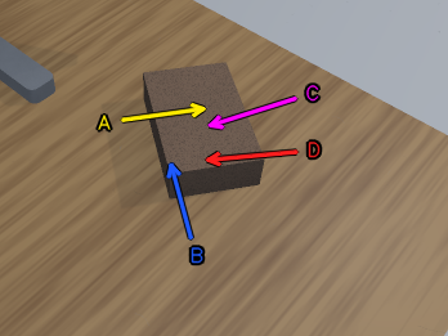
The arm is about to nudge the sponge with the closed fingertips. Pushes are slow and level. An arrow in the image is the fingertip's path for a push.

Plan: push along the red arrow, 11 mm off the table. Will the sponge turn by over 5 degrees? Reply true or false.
true

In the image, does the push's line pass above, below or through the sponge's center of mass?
Below it

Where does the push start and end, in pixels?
From (295, 151) to (208, 159)
